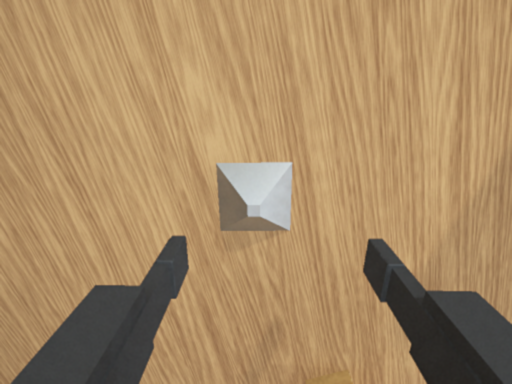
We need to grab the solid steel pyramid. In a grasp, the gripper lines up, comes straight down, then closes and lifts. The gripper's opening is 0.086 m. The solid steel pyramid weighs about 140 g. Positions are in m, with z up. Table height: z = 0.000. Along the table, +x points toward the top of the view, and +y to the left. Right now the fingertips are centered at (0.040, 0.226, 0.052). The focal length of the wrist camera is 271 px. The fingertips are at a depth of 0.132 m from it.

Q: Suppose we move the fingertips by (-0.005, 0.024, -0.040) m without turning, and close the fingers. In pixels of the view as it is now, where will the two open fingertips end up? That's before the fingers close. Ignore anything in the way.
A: (167, 224) and (302, 226)

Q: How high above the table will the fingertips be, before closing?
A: 0.011 m

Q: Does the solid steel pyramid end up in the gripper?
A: No.
